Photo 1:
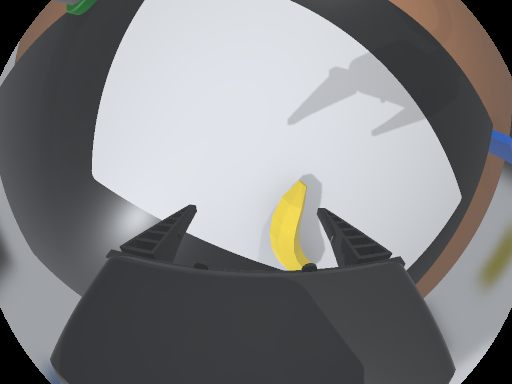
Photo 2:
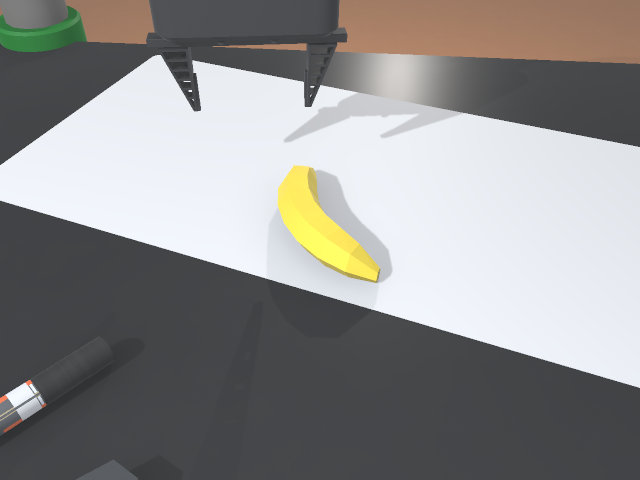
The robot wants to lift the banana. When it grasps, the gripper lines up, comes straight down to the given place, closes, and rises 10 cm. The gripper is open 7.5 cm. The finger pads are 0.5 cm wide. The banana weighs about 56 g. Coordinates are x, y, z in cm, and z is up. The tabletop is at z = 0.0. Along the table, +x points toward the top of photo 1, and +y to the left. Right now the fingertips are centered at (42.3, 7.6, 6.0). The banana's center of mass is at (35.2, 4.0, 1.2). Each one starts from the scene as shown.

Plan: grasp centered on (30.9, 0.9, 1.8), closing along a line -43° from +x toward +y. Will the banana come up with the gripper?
No

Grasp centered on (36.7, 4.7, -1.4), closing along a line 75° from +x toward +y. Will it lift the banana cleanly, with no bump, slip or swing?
No.

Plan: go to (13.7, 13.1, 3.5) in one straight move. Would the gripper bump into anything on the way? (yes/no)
no
